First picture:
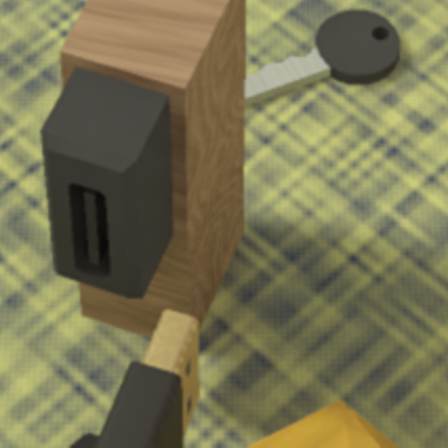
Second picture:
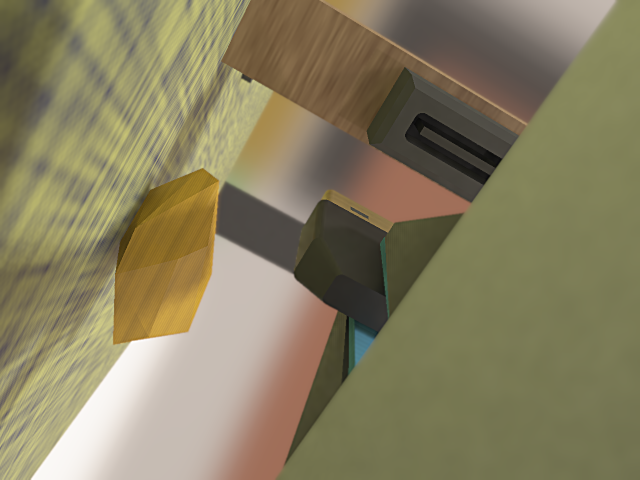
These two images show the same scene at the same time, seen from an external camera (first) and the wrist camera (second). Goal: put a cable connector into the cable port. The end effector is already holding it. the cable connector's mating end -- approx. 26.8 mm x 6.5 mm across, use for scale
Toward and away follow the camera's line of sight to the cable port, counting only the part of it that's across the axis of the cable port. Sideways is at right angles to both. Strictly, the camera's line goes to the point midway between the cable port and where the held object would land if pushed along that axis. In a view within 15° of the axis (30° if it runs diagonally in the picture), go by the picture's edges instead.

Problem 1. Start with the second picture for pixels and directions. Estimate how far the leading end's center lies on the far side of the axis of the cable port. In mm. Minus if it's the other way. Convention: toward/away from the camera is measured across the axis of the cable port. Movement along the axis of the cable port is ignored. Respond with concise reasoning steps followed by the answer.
The second picture: leading end at (374, 228), cable port at (462, 154)
The first picture: leading end at (182, 354), cable port at (90, 233)
Let g be the gap along the axis, d the offset away from the second picture's camera, and s the offset to the right in the second picture
s ≈ -23.8 mm
In the second picture it looks 1.1 mm out along the axis: 0.3 g + 0.92 d + 0.26 s = 1.1
In the first picture it looks 11.4 mm out along the axis: 0.86 g - 0.48 d - 0.16 s = 11.4
Solving: g = 11.2 mm, d = 4.3 mm
=> 4.3
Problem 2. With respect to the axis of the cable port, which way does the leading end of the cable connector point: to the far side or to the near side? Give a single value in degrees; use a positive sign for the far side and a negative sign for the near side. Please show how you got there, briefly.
Leading end at (374, 228)
30 mm back along its center line: (381, 294)
If it were straight, that would be at (384, 290)
The difference has a component of 3.3 px to the far side
At about 5.28 px/mm, that's 3.3 / 5.28 = 0.6 mm
Its rear end leans asin(0.6 / 30) = 1° that way, so its leading end points to the near side
=> -1
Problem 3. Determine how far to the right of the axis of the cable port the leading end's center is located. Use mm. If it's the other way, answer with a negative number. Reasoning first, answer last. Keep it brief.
Leading end at (374, 228), cable port at (462, 154)
Gap along the axis ≈ 11.1 mm
Pushed straight in, it lands at (372, 211)
Its miss has a component of 105.7 px left
Scale that way ≈ 4.44 px/mm
Offset = 105.7 / 4.44 = 23.8 mm
=> -23.8
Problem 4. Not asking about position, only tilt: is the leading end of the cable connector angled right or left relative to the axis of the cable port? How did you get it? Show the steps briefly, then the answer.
Leading end at (374, 228)
30 mm back along its center line: (381, 294)
If it were straight, that would be at (384, 290)
The difference has a component of 4.8 px left
At about 5.79 px/mm, that's 4.8 / 5.79 = 0.8 mm
Its rear end leans asin(0.8 / 30) = 2° that way, so its leading end points right
=> Right
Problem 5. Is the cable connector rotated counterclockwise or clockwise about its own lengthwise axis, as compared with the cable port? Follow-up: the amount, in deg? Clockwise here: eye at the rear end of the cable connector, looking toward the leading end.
0°
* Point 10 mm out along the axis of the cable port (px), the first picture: (67, 278)
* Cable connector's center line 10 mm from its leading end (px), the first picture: (162, 402)
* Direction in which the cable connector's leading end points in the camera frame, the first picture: [0.31, -0.67, 0.67]
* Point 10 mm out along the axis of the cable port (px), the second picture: (471, 166)
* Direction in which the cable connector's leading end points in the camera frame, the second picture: [0.04, -0.40, 0.92]
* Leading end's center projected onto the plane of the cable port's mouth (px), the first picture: (205, 303)
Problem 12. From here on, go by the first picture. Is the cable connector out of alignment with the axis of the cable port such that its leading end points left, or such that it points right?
Left
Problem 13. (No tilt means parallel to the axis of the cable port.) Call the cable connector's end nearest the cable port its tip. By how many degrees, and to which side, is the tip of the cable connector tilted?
2° to the left
